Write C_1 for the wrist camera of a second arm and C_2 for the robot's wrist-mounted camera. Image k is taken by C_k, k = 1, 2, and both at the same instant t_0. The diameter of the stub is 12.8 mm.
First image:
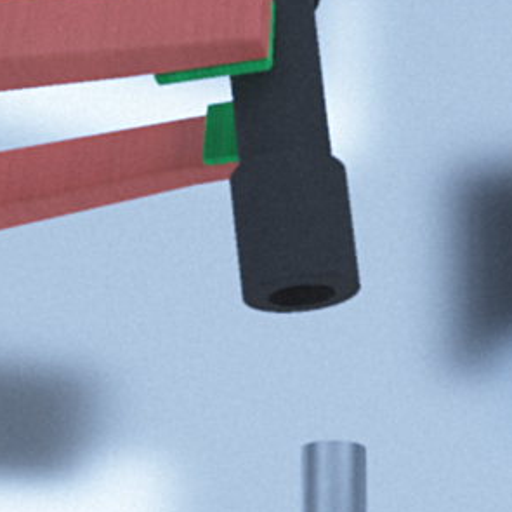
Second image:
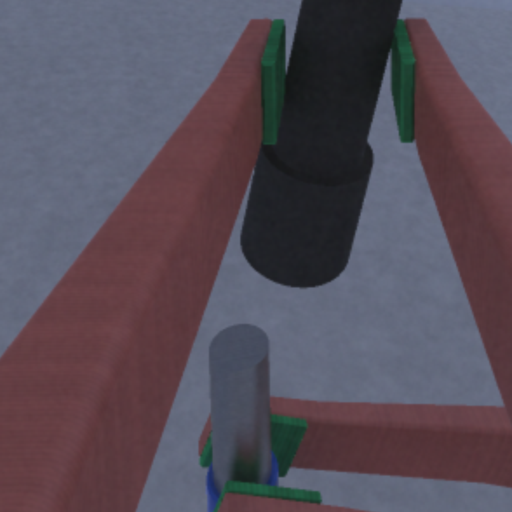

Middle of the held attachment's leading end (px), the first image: (302, 295)
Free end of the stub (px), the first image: (333, 449)
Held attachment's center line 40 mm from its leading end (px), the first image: (278, 94)
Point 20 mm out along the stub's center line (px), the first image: (334, 353)
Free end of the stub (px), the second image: (239, 346)
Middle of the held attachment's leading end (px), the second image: (295, 244)
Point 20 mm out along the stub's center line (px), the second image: (236, 263)
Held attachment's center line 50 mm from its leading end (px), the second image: (346, 23)
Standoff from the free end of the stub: 26.8 mm
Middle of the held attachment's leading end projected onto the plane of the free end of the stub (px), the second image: (296, 359)
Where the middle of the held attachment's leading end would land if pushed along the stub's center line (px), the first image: (299, 432)
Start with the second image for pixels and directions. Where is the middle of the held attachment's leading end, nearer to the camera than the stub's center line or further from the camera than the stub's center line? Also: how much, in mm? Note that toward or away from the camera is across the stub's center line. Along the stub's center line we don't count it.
Nearer, 5.0 mm
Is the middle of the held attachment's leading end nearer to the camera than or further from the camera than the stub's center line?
Nearer
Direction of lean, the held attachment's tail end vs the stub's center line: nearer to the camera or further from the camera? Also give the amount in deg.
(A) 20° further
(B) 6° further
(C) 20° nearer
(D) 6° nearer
D
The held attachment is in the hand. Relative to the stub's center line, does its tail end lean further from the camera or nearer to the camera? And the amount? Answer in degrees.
Nearer, 6°
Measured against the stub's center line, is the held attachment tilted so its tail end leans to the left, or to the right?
Right
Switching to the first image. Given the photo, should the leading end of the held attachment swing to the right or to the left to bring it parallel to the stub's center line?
Left
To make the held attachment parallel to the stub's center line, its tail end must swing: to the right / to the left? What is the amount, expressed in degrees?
Right, 8°
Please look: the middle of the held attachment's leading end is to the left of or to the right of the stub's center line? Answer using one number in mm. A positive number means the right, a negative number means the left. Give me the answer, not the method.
-6.5
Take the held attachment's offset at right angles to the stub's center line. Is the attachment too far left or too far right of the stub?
left
